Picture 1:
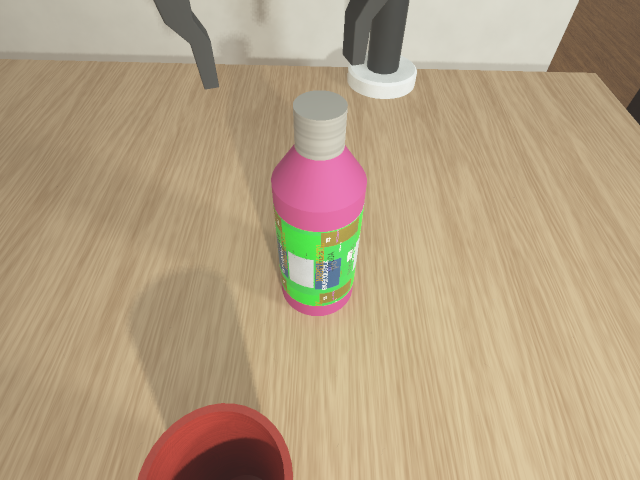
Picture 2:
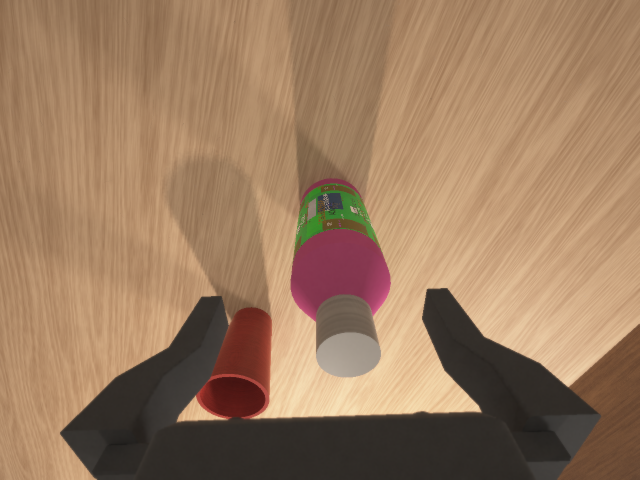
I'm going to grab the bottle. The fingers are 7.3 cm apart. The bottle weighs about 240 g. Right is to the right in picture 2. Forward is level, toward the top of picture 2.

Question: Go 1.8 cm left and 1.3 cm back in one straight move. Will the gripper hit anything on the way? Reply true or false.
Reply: false
